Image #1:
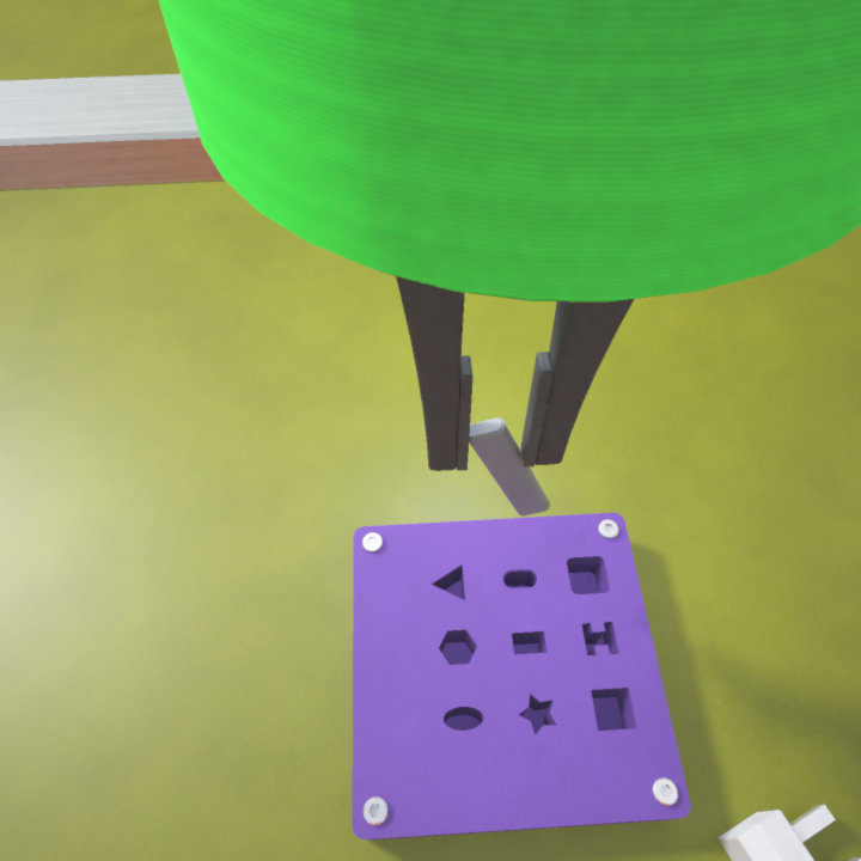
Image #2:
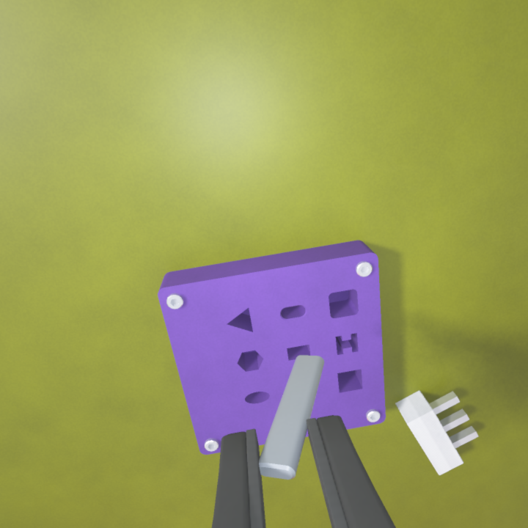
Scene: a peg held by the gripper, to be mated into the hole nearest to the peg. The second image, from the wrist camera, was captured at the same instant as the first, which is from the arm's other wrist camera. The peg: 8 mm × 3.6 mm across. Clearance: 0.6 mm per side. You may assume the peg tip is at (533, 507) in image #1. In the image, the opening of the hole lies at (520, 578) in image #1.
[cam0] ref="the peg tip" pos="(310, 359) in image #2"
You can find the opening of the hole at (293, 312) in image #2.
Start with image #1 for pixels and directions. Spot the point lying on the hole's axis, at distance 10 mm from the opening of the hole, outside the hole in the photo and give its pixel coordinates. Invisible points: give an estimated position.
(524, 565)
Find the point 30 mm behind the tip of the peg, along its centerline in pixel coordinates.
(496, 447)
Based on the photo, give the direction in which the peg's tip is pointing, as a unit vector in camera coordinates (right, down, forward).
[0.37, 0.49, 0.79]
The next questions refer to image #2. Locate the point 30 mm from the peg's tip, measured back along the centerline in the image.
(284, 442)
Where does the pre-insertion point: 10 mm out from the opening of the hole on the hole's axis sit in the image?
(297, 326)
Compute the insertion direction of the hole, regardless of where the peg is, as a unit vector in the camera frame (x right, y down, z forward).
[-0.08, -0.36, 0.93]
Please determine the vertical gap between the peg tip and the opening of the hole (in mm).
36 mm
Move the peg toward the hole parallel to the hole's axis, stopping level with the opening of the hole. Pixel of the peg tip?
(291, 302)
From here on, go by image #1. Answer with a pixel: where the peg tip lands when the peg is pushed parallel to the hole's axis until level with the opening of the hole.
(517, 563)
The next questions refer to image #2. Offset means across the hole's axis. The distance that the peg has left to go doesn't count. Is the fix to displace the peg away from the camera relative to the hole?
Yes
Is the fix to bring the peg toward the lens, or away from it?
Away from the lens, 4 mm.
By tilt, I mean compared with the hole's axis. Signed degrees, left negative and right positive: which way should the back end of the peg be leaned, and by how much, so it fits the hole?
+21°
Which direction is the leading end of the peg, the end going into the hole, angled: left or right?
right
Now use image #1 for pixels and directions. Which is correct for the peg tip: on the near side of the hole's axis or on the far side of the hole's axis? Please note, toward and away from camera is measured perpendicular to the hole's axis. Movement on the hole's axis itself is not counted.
far side
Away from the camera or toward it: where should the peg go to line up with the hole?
Toward it
